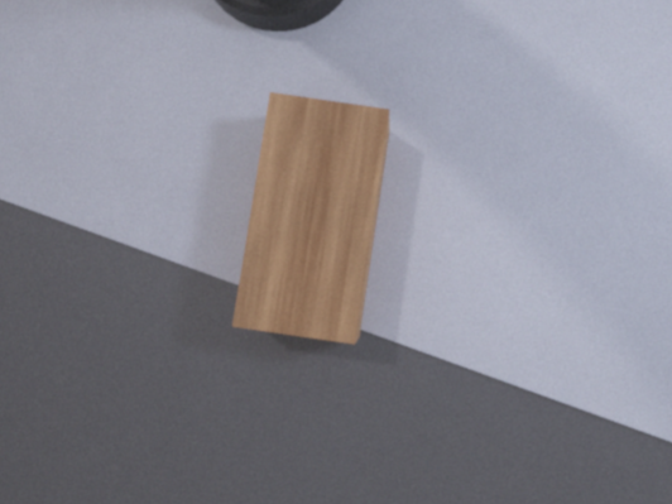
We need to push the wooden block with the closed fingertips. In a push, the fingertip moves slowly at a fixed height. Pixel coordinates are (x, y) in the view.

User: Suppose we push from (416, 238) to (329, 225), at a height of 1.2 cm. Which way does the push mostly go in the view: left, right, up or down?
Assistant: left

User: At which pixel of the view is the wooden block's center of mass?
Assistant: (317, 221)

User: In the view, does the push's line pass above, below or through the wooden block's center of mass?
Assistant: Through it

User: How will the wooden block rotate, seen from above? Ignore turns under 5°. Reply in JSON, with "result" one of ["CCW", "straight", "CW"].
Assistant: {"result": "straight"}
